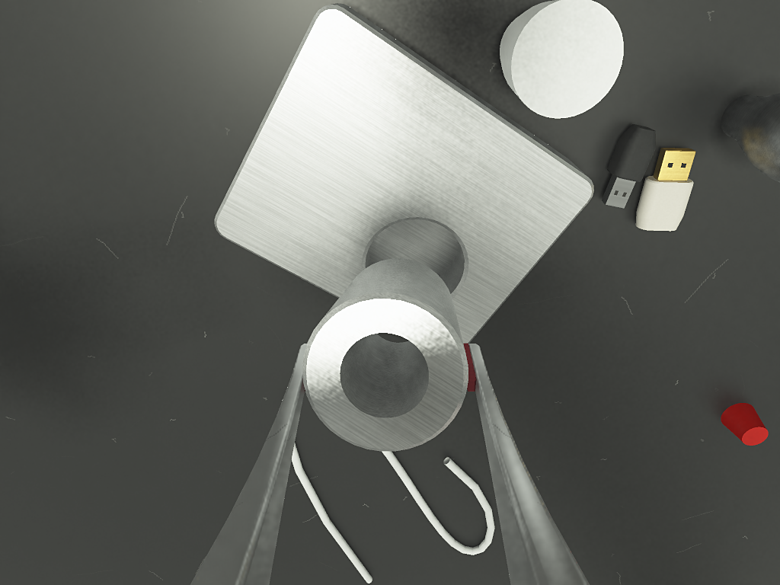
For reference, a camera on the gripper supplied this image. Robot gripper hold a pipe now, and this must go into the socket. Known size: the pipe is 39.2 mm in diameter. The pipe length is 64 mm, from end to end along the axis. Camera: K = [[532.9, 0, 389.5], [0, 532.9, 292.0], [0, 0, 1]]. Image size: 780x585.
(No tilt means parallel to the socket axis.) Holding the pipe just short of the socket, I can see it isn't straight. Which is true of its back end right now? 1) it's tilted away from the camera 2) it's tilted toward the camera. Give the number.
2
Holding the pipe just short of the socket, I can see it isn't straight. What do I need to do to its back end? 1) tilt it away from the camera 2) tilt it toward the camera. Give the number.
1
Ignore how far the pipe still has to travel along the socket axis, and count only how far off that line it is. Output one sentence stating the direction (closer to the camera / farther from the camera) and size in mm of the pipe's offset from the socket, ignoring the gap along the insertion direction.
The pipe is 3.0 mm farther from the camera.
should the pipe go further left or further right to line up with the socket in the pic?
further right
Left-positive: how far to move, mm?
-7.3 mm
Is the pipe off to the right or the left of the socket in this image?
The left
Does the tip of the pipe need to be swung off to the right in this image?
No.
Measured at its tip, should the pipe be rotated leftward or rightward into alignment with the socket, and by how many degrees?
Leftward, 3°
